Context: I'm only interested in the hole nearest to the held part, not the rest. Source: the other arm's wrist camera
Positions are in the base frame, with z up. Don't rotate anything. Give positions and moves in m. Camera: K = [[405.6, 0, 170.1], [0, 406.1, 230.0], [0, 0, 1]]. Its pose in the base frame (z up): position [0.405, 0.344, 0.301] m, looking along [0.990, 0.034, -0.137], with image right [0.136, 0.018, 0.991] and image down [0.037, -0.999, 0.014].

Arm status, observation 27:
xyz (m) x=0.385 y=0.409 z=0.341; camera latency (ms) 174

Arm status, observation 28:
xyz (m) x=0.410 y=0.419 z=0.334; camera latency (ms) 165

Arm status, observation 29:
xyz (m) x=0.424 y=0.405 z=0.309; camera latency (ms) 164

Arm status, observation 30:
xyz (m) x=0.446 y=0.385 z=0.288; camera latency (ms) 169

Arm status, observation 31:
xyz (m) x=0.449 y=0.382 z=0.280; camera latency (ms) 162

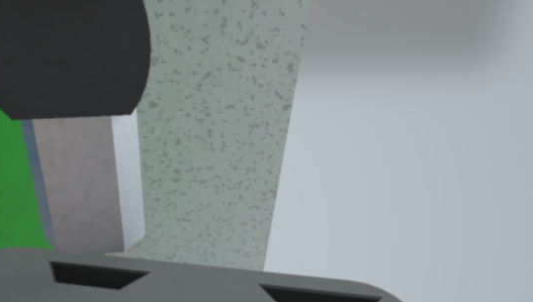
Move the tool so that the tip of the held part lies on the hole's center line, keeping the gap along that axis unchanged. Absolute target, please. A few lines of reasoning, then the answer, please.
Now at x=0.449 y=0.382 z=0.280
Move by x=-0.002 y=-0.001 z=0.000
x: 0.449 - 0.002 = 0.447
y: 0.382 - 0.001 = 0.381
z: 0.280 + 0.000 = 0.280
Final answer: x=0.447 y=0.381 z=0.280
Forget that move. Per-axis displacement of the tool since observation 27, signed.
x=0.064 y=-0.027 z=-0.061
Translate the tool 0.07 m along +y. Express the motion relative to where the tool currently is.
x=0.000 y=0.070 z=0.000
